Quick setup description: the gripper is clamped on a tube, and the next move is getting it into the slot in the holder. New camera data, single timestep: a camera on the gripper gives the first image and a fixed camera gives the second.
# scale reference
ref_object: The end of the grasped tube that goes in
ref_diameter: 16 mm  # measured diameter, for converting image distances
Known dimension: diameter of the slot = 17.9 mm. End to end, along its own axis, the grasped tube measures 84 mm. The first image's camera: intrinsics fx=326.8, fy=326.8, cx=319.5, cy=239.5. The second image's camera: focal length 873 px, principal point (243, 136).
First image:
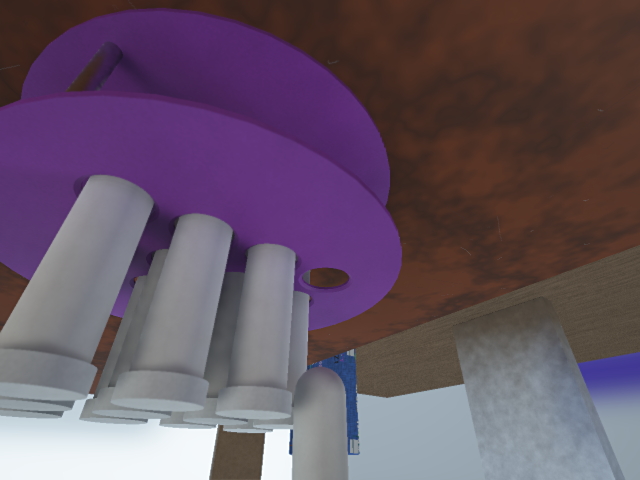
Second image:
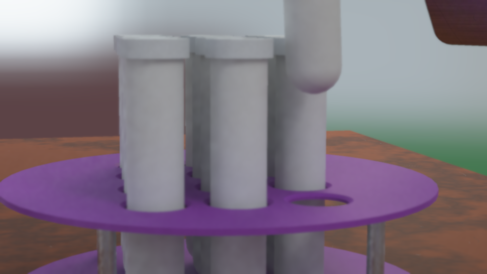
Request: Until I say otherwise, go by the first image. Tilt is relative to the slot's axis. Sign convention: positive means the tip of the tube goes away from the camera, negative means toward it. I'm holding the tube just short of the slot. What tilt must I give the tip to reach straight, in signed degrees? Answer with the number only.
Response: 6
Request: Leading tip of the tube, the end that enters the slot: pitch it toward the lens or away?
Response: Away
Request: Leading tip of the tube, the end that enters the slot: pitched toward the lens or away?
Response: Toward the lens
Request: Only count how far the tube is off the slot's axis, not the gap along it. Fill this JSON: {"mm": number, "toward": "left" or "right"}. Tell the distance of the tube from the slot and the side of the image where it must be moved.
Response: {"mm": 2, "toward": "right"}
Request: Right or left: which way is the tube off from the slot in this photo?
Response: It's off to the left.
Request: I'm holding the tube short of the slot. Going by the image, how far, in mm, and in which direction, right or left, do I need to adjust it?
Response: 2 mm, right
